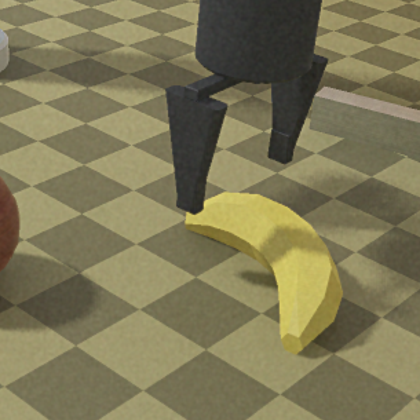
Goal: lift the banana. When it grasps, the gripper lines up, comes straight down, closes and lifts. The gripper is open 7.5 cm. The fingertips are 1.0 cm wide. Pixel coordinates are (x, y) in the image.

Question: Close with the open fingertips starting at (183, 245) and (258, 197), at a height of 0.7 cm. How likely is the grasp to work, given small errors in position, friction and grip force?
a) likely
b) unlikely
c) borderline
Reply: a
